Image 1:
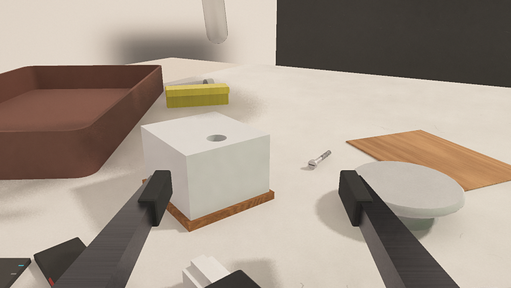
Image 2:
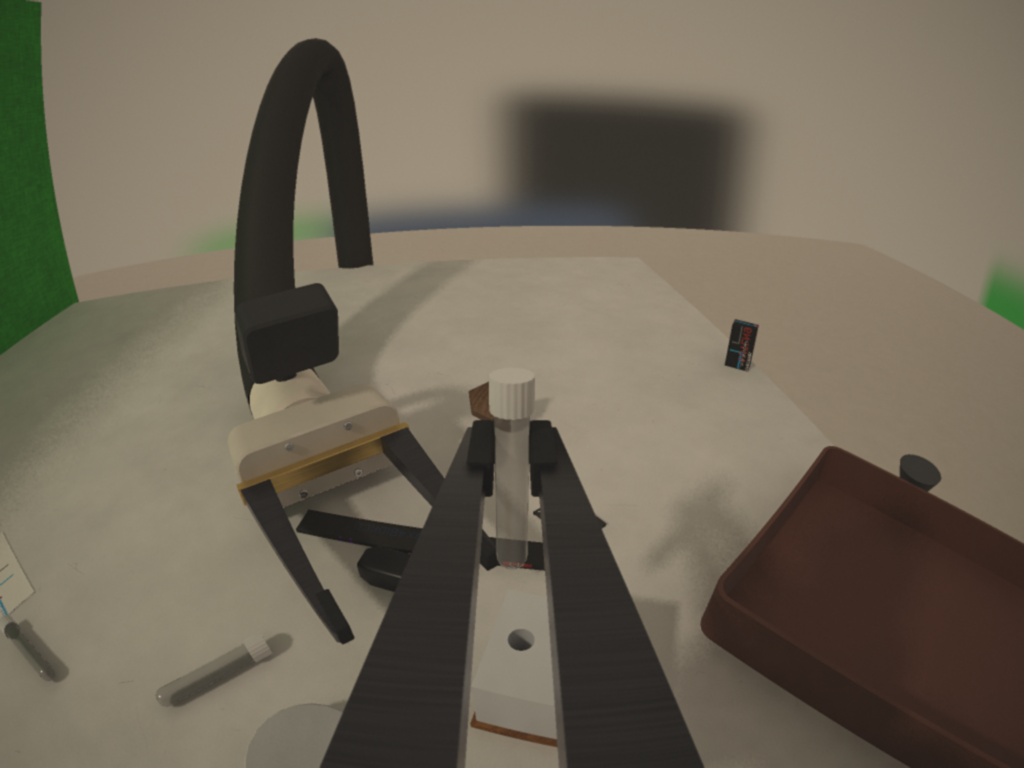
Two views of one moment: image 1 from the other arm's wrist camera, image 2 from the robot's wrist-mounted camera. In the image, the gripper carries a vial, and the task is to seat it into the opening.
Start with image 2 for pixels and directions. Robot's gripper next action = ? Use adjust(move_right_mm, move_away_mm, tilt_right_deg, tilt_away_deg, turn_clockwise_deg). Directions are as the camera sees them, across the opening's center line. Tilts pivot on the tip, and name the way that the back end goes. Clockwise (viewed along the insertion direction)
adjust(3.0, 0.3, 0, -8, 0)
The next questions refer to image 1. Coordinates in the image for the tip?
(218, 43)
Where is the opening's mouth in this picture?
(216, 138)
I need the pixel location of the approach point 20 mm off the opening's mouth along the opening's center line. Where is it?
(214, 95)
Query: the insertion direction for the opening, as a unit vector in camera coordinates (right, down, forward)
[0.00, 0.93, 0.36]
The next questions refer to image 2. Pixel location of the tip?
(511, 565)
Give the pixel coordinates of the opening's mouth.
(521, 639)
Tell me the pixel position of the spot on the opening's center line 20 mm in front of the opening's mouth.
(521, 608)
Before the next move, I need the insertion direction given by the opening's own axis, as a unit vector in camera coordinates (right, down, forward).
[0.00, 0.87, 0.49]
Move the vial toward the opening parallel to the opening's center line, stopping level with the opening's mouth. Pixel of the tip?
(512, 640)
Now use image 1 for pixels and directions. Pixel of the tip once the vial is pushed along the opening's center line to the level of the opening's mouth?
(221, 139)
